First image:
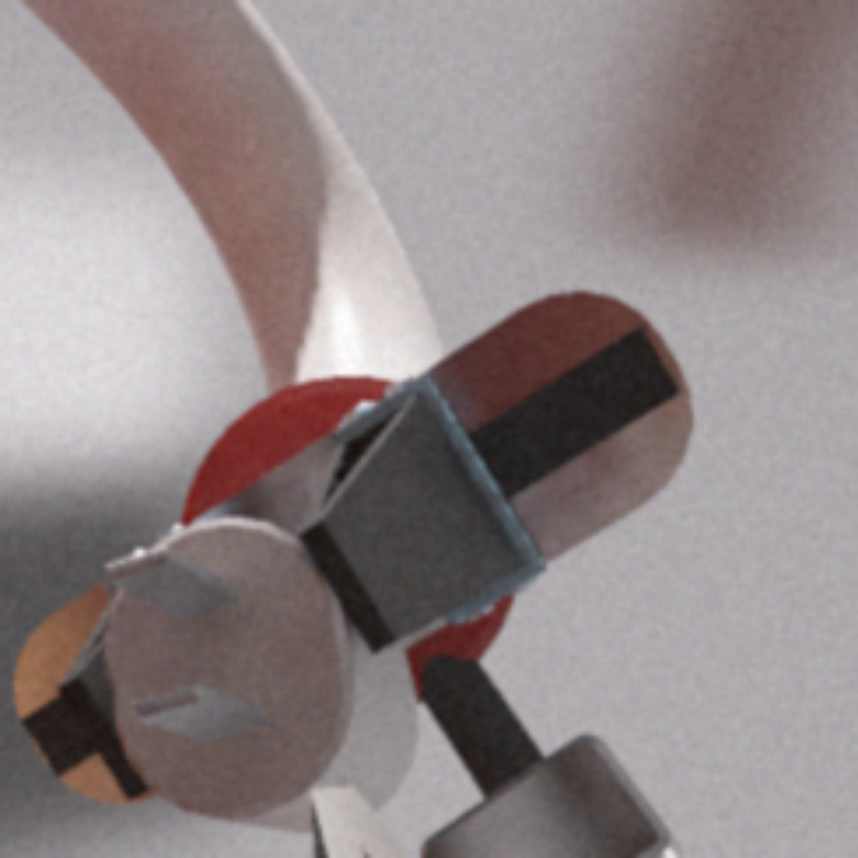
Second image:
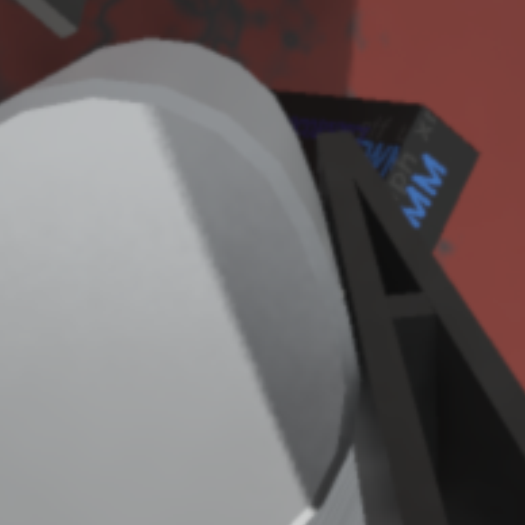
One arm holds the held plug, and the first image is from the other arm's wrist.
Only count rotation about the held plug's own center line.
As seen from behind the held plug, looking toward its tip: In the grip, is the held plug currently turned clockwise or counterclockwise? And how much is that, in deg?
counterclockwise, 15°
